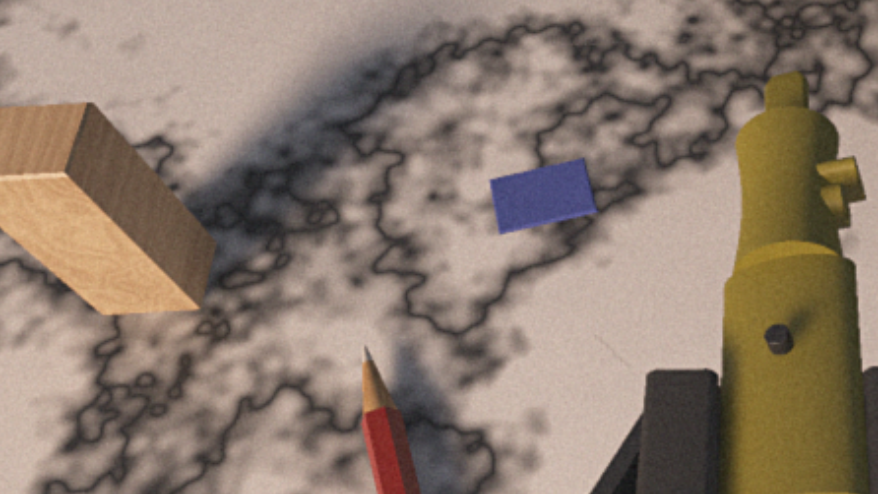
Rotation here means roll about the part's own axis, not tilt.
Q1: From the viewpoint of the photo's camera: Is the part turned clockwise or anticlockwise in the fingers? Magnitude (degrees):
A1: 15° anticlockwise
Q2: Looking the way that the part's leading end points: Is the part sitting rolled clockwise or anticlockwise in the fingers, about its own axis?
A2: Anticlockwise
